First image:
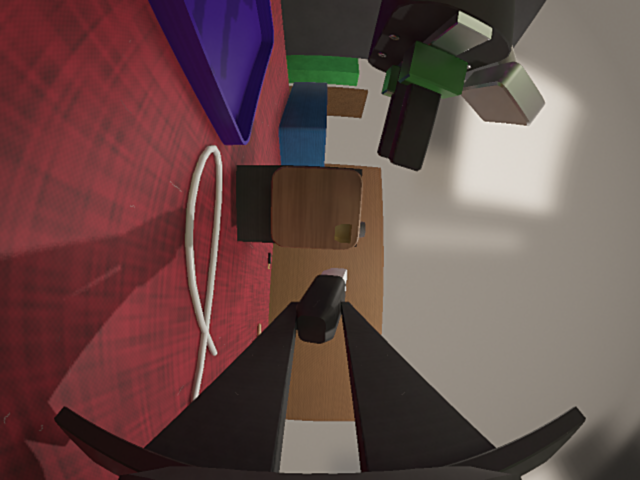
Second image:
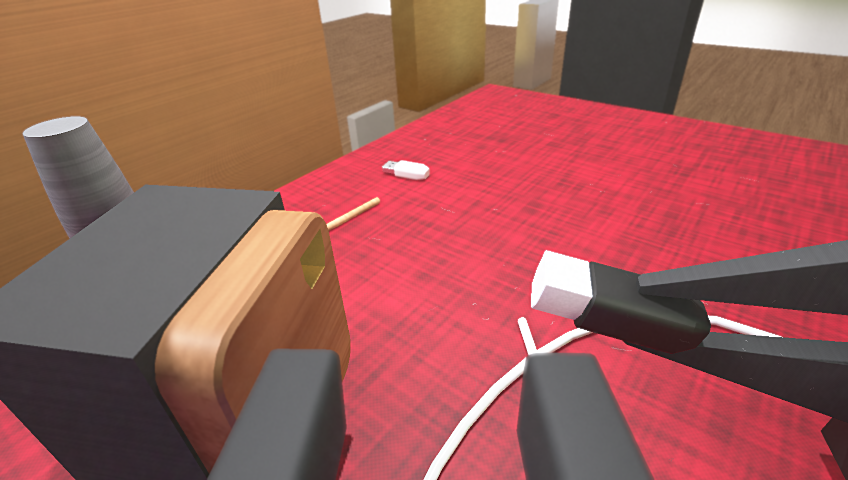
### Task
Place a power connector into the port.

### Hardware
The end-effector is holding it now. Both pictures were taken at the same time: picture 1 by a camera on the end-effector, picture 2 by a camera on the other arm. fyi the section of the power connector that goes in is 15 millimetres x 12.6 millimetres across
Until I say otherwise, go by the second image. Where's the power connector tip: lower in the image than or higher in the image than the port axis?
lower
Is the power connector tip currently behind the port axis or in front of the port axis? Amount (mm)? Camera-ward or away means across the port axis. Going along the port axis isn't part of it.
behind, 13.9 mm
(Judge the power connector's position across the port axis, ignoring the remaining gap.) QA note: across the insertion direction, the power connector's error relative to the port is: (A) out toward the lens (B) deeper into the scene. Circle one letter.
B
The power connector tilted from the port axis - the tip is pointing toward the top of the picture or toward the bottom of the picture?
up
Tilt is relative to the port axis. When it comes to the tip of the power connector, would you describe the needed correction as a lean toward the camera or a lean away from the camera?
Away
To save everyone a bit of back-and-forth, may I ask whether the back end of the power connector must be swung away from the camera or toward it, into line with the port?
Toward
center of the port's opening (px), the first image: [343, 233]
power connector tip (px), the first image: [334, 280]
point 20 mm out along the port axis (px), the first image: [345, 240]
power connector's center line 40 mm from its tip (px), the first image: [316, 319]
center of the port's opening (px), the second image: [314, 260]
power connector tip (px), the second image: [538, 281]
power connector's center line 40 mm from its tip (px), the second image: [670, 317]
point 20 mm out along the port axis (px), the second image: [380, 265]
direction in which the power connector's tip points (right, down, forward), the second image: [-0.96, -0.26, 0.05]
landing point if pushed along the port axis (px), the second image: [331, 265]
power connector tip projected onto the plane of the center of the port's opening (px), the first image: [330, 245]
